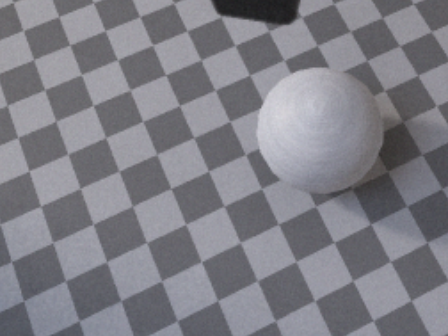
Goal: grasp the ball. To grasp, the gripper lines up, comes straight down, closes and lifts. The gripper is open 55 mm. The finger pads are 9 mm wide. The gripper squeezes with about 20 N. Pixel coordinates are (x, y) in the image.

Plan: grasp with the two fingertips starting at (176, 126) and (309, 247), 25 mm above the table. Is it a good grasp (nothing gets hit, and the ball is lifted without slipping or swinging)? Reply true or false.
false
